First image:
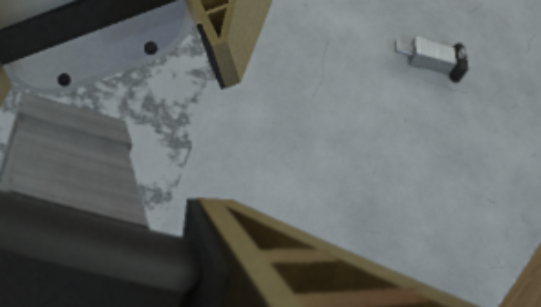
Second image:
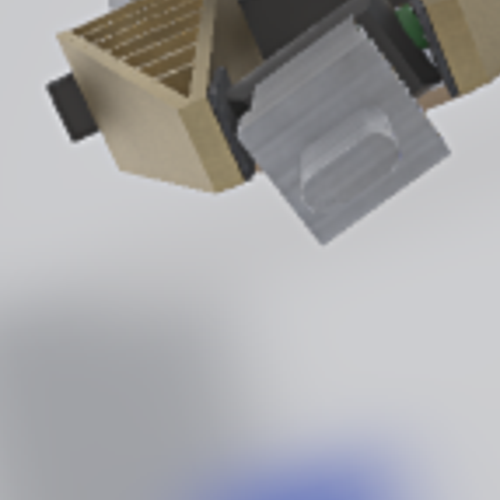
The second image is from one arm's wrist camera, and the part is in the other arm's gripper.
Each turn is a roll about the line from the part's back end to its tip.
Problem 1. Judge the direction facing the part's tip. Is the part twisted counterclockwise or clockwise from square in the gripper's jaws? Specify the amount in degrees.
14 degrees counterclockwise
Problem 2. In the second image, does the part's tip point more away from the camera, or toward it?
toward
